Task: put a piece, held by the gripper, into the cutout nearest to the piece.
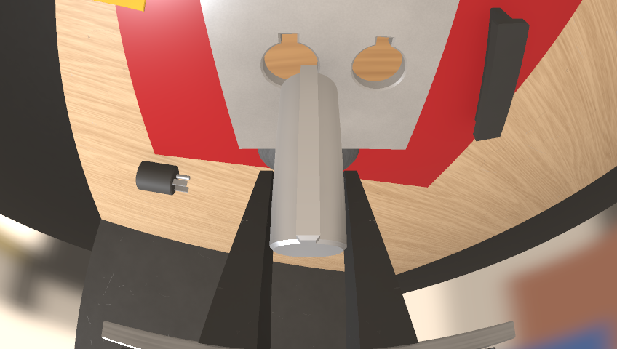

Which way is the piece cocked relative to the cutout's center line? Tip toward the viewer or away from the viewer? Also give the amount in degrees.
7 deg toward
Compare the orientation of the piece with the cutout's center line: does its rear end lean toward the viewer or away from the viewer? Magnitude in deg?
7 deg away
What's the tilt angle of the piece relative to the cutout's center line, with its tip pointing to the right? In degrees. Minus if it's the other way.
0
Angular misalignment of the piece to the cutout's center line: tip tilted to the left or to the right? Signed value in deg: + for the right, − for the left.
0
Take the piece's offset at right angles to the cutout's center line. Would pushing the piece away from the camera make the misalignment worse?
Yes
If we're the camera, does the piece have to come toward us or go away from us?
toward us
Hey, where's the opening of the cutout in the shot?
(290, 66)
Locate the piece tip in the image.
(308, 91)
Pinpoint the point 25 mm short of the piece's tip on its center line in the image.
(308, 134)
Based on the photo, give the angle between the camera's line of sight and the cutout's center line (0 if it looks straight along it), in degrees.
34
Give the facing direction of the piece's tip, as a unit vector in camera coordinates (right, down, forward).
[0.00, -0.89, 0.46]
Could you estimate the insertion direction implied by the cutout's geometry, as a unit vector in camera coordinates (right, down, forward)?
[0.00, -0.83, 0.56]
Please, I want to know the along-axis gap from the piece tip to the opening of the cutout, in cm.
1.13
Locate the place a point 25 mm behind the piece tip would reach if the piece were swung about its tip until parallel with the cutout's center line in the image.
(309, 130)
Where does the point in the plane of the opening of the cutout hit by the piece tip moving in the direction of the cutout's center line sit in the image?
(308, 76)
